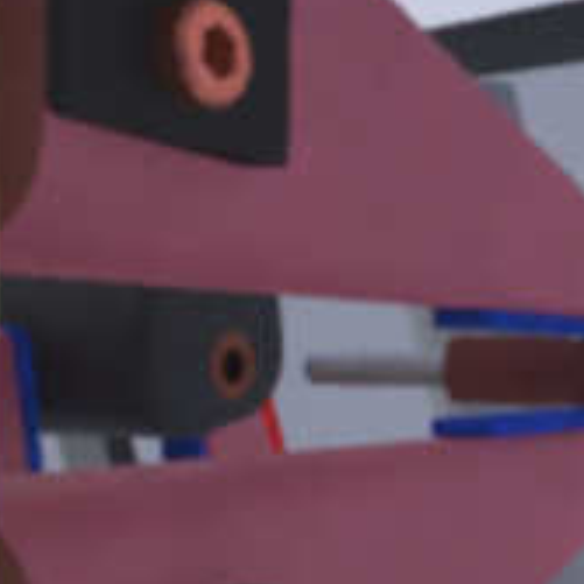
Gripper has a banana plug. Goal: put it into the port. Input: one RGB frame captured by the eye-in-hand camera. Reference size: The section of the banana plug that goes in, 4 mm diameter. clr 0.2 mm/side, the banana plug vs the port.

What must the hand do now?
It's lined up and straight, so slide it straight in.
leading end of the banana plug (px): [310, 367]
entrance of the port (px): [233, 365]
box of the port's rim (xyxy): [221, 347, 244, 384]
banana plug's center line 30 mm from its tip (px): [560, 371]
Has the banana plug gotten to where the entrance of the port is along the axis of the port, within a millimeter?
no
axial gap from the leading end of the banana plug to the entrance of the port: 9.6 mm
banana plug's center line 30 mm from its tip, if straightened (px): [561, 371]
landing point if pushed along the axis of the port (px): [233, 365]
